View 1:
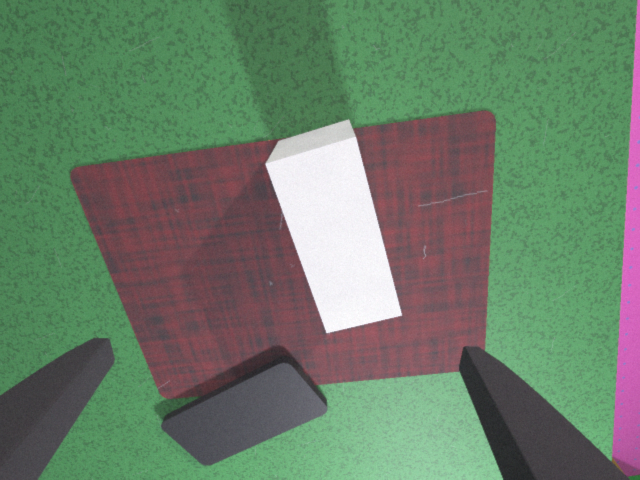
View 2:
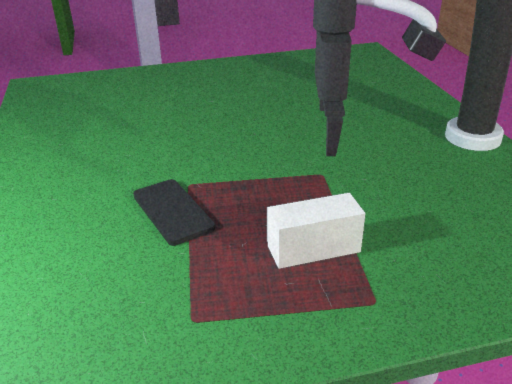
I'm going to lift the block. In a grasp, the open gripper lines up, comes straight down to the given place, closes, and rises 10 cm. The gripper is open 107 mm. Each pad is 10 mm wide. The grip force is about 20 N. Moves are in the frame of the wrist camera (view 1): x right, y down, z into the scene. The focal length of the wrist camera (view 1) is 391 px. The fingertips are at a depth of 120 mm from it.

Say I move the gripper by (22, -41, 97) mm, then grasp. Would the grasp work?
Yes

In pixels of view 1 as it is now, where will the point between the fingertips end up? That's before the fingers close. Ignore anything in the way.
(341, 227)

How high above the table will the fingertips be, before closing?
49 mm

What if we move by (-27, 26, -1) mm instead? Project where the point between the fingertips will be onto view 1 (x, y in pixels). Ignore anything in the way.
(195, 439)

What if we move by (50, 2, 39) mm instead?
(418, 331)
